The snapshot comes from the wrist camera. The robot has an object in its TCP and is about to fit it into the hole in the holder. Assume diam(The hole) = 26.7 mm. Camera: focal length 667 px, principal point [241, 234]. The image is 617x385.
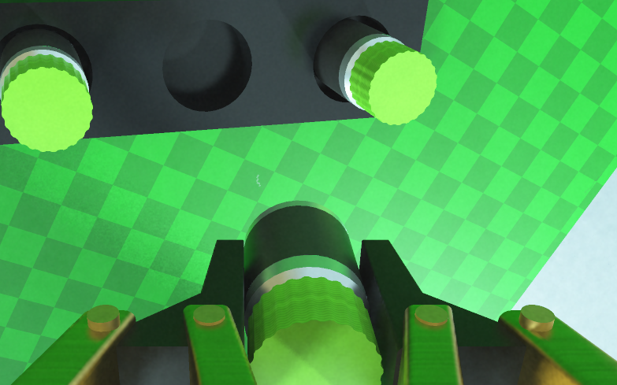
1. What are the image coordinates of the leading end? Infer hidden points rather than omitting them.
[295, 243]
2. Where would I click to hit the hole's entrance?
[208, 67]
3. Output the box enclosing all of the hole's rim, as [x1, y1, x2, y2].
[162, 19, 251, 111]
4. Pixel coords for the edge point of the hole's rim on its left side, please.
[162, 70]
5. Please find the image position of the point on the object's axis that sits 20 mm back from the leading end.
[303, 297]
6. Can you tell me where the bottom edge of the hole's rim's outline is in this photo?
[209, 111]
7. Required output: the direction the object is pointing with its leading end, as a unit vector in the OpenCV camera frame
[0.00, -0.47, 0.88]
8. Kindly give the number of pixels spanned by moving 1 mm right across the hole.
3.4
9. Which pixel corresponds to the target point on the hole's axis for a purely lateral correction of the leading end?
[305, 168]
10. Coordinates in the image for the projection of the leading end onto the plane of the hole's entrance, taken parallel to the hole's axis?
[205, 122]
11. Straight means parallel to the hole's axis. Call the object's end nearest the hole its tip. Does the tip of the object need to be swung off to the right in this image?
No.
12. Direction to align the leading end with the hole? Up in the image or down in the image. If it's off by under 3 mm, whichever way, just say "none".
Up
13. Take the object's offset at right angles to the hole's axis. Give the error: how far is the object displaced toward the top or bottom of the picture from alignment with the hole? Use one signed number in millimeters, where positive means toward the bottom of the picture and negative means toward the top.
+16.7 mm
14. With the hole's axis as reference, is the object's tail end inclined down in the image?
No
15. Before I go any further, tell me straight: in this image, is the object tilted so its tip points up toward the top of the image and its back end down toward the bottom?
No
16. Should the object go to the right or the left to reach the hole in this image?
The right
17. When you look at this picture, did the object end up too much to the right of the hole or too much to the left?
left
